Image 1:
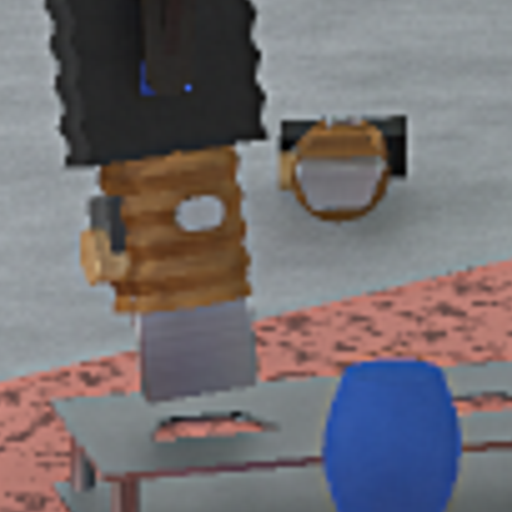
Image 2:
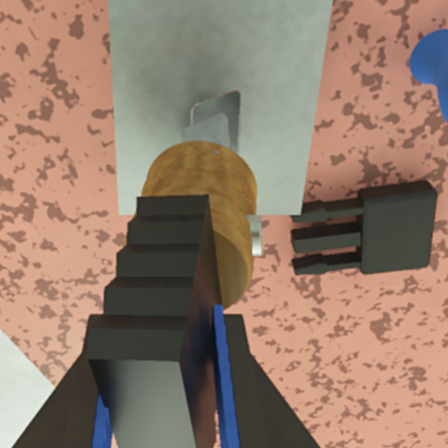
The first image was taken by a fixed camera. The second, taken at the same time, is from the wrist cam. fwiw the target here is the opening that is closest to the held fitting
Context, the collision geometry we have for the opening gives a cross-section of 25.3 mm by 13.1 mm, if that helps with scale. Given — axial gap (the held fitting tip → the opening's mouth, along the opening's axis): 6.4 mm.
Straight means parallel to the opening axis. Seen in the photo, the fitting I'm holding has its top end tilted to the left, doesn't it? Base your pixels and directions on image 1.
Yes

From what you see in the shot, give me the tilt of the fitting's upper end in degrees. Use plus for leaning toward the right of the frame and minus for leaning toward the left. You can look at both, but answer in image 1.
-6°

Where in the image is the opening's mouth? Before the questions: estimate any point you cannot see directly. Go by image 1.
(208, 424)

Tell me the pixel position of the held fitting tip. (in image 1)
(192, 392)

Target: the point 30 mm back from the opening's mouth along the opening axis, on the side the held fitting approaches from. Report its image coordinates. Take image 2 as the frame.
(224, 188)

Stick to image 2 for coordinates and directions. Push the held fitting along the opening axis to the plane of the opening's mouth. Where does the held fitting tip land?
(206, 142)

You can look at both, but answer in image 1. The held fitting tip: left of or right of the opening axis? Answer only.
left

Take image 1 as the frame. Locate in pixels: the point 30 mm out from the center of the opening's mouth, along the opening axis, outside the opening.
(207, 281)

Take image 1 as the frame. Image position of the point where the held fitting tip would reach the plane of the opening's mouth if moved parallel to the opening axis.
(193, 422)

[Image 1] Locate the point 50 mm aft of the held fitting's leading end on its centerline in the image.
(165, 147)

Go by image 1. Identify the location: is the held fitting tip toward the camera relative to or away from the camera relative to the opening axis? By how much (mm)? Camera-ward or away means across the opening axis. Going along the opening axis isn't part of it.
away, 1.7 mm

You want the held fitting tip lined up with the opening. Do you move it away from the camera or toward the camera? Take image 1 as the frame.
toward

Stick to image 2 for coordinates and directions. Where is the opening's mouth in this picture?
(215, 134)

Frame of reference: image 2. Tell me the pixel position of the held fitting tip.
(208, 153)

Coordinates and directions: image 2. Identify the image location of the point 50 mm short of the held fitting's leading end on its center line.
(184, 276)

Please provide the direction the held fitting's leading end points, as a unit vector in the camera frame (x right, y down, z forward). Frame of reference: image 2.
[0.16, -0.58, 0.80]

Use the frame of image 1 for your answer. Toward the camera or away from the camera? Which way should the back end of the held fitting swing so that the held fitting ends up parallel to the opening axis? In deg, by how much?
toward, 8°

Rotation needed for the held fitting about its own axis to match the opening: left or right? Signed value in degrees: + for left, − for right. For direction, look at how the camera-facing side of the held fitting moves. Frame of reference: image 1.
8

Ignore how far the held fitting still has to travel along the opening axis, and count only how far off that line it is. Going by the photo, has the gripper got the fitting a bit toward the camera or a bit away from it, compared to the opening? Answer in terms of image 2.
A bit away from the camera, 2.1 mm.

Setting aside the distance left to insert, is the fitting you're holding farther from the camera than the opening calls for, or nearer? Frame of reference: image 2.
Farther
